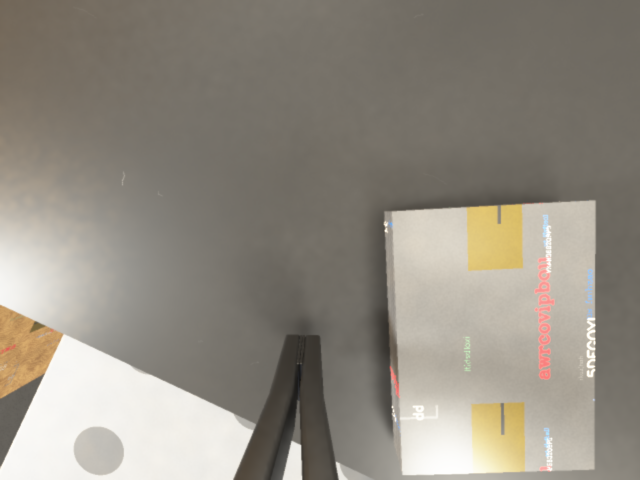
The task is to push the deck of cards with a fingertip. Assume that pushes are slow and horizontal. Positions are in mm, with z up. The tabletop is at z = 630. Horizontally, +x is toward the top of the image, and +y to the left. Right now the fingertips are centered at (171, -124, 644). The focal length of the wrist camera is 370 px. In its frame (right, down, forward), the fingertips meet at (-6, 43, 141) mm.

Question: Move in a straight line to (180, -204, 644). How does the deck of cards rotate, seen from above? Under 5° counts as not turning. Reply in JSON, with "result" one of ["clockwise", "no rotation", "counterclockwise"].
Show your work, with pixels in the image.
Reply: The push goes from (303, 353) to (519, 332).
In the image, it goes mostly right.
The center of mass is at (483, 333). Projected to the push's height, it's at (488, 337).
The push's line passes through the center of mass.
Pushing right, through the center of mass, slides it with almost no turn.
Answer: {"result": "no rotation"}

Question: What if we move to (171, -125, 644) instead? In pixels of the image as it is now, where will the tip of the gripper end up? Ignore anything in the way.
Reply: (306, 353)
